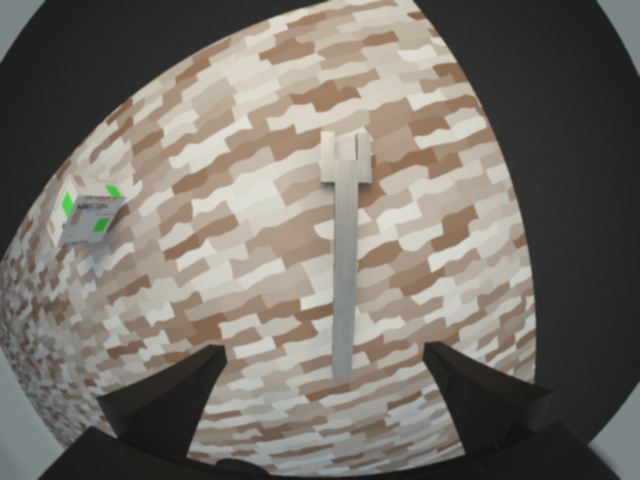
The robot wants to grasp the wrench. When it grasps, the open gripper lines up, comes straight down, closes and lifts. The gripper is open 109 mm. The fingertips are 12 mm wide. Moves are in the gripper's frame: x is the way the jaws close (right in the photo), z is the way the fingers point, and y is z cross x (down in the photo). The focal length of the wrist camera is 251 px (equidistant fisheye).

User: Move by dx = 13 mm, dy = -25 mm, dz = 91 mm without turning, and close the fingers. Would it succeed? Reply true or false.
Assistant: true

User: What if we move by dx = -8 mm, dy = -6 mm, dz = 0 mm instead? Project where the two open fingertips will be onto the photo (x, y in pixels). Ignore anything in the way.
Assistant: (211, 343) and (410, 343)

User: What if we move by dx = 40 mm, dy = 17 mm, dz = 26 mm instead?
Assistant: (302, 359) and (457, 346)

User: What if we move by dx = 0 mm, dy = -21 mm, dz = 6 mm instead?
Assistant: (224, 315) and (423, 312)

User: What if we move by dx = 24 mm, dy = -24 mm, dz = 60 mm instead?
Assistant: (282, 284) and (426, 280)

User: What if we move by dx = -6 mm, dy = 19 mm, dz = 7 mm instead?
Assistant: (225, 372) and (405, 372)

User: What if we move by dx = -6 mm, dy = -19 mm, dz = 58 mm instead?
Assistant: (243, 290) and (390, 289)

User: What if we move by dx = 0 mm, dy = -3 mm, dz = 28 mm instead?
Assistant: (240, 328) and (408, 326)

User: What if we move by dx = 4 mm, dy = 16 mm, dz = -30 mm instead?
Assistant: (220, 411) and (446, 405)
